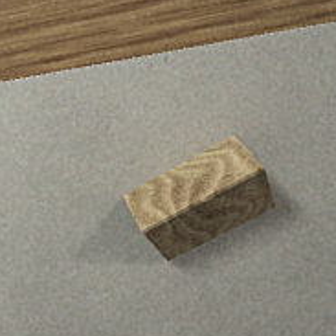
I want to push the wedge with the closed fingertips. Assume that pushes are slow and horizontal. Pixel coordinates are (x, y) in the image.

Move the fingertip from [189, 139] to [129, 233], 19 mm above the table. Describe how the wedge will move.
It slides, and turns counterclockwise by about 25° (seen from above).
